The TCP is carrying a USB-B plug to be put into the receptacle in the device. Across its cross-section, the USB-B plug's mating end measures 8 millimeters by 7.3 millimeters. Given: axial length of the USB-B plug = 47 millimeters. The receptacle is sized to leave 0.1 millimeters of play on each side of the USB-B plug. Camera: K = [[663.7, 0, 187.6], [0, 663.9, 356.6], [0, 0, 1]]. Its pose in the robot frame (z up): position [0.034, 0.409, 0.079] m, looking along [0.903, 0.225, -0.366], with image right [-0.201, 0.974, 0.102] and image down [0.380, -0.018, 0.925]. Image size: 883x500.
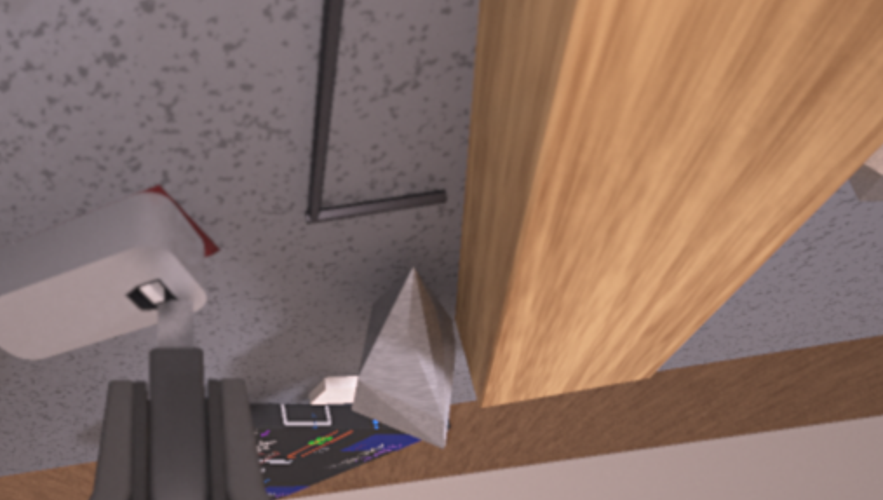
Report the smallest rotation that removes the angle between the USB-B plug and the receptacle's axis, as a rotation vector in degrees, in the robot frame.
[0, 0, 0]
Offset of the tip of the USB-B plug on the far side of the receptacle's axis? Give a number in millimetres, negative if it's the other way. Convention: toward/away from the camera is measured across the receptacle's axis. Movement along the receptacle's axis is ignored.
3.5
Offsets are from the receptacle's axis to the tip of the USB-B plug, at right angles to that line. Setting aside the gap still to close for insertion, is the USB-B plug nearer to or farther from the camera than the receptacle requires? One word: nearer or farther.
farther
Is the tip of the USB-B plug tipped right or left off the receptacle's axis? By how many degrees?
0 degrees
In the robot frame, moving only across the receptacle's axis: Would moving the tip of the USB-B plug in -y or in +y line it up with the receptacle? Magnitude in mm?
-y, 5.4 mm
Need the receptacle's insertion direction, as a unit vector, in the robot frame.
[0.13, 0.10, -0.99]
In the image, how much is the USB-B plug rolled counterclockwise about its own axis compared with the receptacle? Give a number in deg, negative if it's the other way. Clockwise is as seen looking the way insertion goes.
-27
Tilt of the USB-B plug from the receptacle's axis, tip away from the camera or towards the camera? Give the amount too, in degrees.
0 degrees
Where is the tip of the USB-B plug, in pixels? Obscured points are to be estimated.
(175, 310)
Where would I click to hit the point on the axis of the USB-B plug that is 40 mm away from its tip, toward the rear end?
(178, 492)
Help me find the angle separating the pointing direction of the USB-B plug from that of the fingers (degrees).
0 degrees
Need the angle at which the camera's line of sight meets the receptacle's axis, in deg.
55 degrees
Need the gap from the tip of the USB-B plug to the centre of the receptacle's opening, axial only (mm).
1.0 mm
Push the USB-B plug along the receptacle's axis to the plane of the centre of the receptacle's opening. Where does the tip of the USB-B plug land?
(175, 306)
